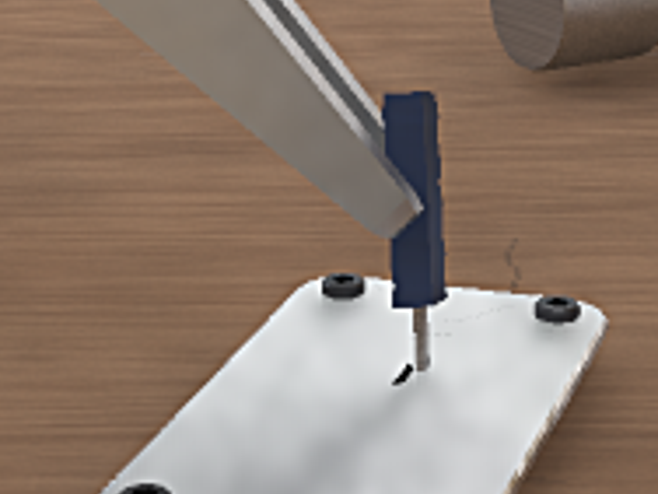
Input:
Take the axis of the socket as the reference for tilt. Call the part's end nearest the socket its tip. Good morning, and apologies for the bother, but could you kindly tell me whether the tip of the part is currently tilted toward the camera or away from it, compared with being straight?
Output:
Toward
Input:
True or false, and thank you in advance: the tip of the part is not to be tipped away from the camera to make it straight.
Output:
False
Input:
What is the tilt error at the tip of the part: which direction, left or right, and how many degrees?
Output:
Right, 4°
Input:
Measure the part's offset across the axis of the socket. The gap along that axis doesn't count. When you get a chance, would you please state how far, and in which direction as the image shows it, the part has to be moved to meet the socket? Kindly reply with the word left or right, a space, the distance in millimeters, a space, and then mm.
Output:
left 2.0 mm
